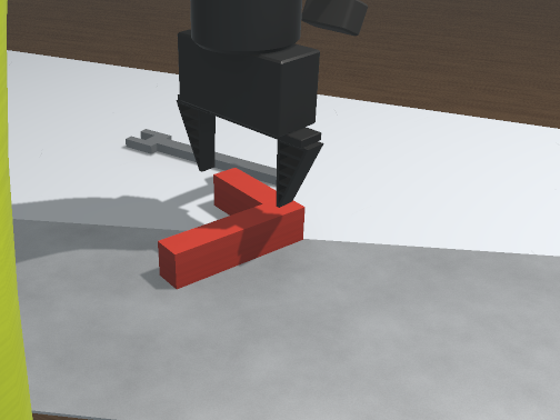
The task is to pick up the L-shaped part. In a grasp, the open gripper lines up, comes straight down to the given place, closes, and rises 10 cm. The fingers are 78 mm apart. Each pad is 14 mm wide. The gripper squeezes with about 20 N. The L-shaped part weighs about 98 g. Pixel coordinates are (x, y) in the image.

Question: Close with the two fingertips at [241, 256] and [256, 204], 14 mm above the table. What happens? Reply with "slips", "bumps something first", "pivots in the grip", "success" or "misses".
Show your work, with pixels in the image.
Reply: Way in: a finger hits the L-shaped part at [265, 189].
Answer: bumps something first
